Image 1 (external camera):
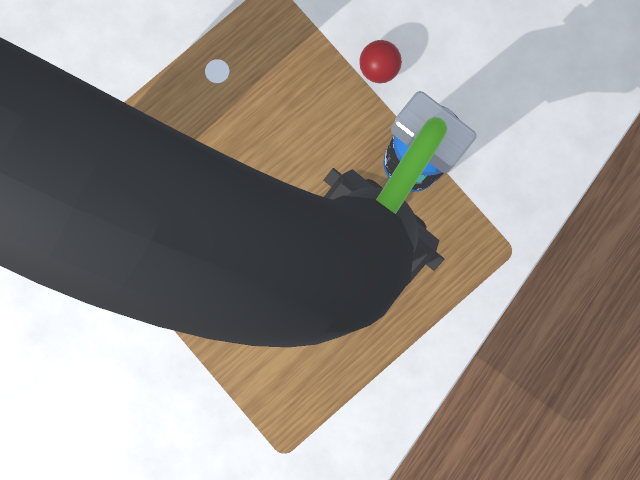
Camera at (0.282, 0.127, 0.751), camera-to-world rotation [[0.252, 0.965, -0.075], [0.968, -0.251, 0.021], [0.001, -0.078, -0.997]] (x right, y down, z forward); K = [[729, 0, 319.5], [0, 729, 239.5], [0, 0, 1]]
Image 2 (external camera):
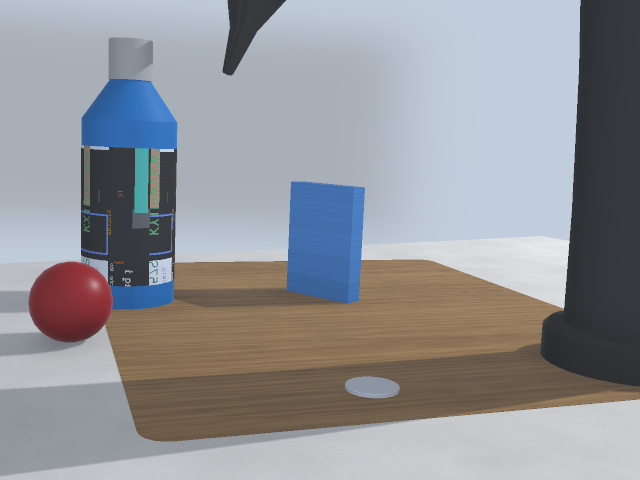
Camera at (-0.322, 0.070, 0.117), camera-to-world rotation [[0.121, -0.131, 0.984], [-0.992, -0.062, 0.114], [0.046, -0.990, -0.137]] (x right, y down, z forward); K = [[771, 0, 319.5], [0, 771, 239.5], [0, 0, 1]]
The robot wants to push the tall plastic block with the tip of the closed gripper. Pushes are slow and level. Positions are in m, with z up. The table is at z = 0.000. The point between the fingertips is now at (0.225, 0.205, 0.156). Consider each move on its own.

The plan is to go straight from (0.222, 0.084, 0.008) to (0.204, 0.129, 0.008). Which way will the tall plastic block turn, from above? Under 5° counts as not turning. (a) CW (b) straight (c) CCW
a

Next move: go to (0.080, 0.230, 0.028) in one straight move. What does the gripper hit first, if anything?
The bottle

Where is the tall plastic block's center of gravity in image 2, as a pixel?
(324, 240)

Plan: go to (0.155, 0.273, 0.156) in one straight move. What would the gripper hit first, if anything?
The bottle

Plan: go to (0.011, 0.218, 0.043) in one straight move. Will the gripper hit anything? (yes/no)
no

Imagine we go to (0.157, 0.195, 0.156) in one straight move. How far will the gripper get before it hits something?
All the way
